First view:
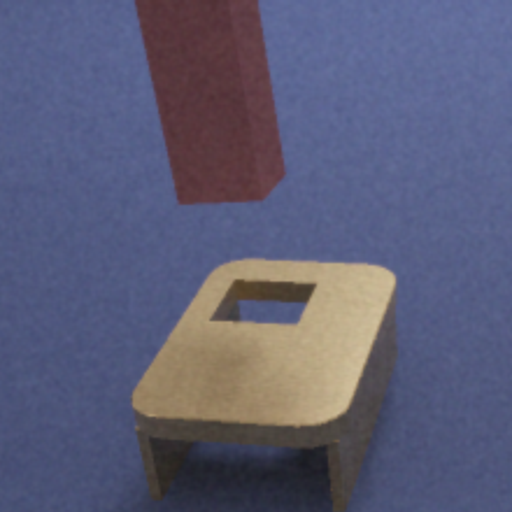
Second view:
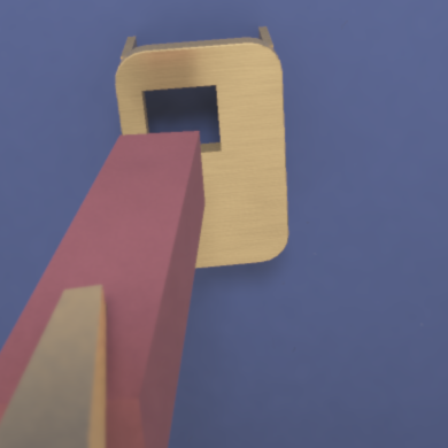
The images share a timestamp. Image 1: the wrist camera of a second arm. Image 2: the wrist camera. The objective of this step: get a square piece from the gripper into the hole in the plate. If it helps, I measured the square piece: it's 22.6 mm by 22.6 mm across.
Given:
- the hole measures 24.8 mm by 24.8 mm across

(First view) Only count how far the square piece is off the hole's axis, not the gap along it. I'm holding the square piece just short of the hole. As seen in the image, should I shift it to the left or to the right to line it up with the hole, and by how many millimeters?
To the right, 4 mm
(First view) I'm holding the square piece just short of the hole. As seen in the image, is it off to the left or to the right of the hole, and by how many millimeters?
To the left, 4 mm
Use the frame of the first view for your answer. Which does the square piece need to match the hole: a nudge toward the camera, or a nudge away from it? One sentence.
It needs a nudge toward the camera.
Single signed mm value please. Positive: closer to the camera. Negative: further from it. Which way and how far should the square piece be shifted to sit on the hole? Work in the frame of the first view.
2
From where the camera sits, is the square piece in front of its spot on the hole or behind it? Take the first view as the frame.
behind
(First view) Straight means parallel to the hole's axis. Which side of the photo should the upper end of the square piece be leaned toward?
The right.
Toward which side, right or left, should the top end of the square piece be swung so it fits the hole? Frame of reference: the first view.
right
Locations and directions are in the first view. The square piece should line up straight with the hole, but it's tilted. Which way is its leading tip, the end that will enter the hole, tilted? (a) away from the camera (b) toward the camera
b
